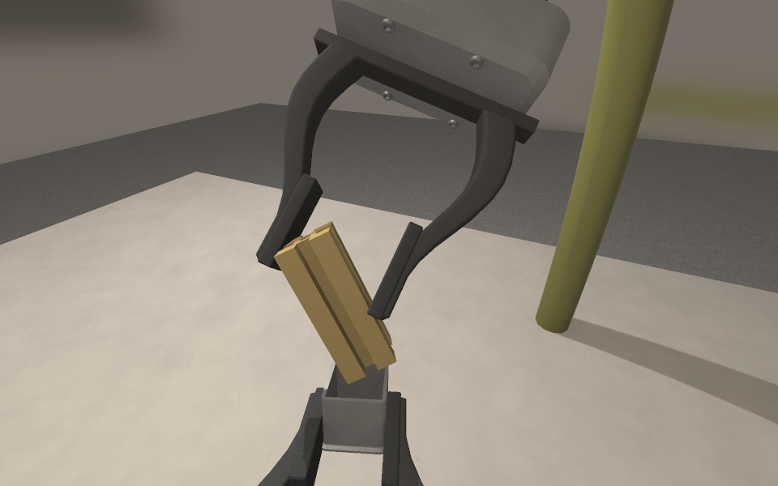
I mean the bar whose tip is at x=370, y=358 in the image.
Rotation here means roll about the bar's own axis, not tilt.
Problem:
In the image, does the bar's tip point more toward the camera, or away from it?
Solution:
Away

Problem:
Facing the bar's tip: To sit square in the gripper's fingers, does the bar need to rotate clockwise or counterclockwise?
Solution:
Counterclockwise
